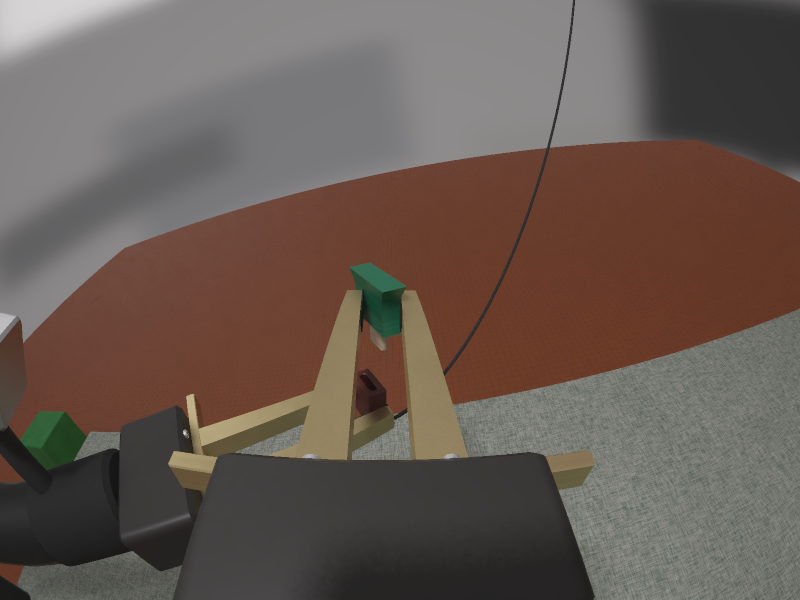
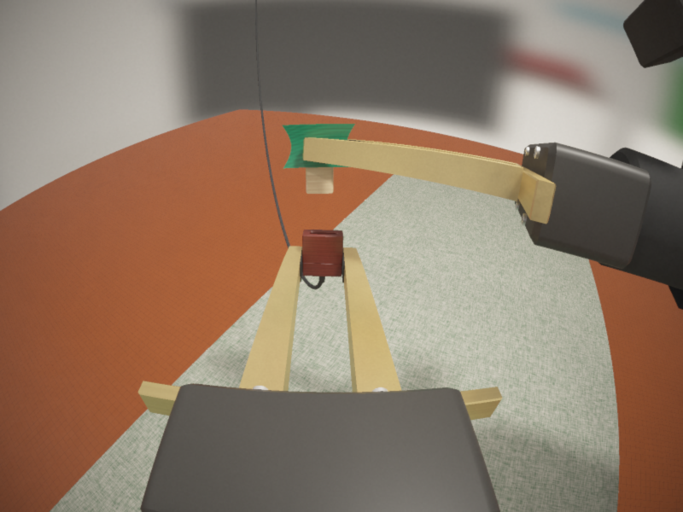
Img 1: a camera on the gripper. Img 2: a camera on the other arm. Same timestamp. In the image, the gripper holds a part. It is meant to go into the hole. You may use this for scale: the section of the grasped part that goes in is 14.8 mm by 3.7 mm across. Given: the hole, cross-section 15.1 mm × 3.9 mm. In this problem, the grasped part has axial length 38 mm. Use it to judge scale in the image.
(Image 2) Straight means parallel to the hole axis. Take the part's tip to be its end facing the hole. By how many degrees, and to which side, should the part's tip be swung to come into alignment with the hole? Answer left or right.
2 degrees, left
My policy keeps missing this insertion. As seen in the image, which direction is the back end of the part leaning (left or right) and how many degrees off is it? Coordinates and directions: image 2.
Left, 2 degrees
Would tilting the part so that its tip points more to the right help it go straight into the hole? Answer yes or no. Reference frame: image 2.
no
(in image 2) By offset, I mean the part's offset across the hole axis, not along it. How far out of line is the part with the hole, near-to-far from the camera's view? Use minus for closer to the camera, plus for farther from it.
+8.1 mm
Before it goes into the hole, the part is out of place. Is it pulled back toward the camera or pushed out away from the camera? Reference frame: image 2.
Pushed out
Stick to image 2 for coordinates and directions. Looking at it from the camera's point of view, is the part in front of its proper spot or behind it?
behind
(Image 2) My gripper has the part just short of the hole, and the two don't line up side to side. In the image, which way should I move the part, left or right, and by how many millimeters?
Right, 2.4 mm
